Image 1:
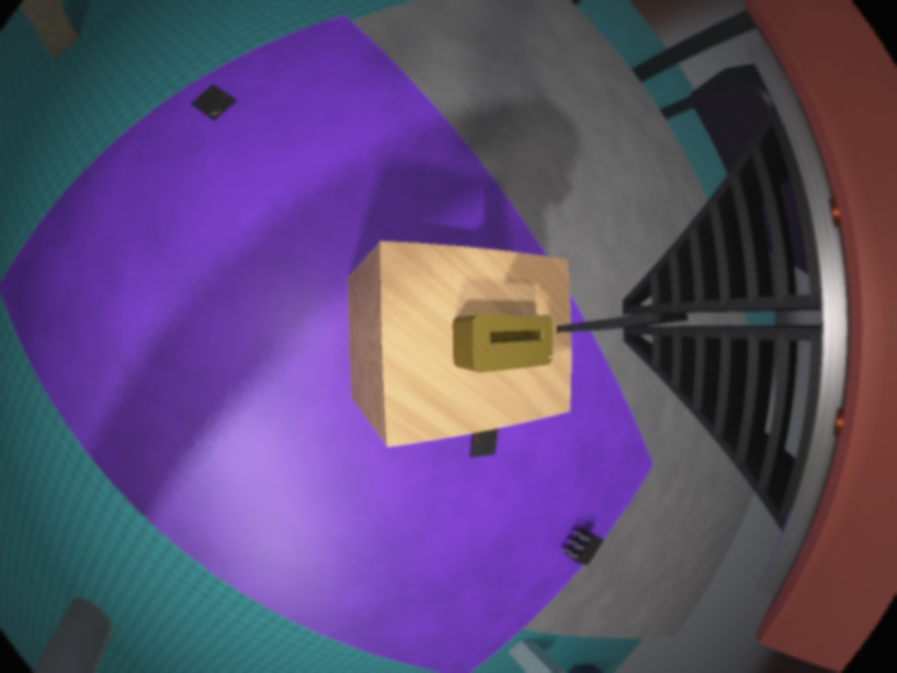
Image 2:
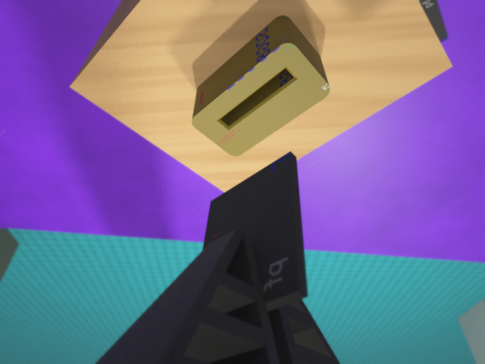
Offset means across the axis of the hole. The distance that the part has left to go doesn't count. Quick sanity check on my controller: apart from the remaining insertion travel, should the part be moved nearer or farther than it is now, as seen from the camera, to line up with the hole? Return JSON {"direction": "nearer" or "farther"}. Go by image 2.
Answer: {"direction": "farther"}

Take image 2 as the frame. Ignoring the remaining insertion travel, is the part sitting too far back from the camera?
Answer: No.

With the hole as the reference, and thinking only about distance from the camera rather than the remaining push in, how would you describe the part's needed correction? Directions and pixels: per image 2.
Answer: Further from the camera

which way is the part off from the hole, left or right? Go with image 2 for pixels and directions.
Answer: left

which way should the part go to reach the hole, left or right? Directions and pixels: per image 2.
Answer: right

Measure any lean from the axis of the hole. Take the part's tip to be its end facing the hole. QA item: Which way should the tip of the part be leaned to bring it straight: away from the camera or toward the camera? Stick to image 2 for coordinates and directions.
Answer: The tip should be leaned 4° toward the camera.

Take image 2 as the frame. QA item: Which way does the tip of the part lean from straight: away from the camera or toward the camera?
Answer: The tip leans 4° away from the camera.

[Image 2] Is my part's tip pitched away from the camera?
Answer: Yes.

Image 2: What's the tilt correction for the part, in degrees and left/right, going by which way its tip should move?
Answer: 3° left

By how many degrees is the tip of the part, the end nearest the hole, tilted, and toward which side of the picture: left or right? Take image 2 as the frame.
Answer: 3° to the right
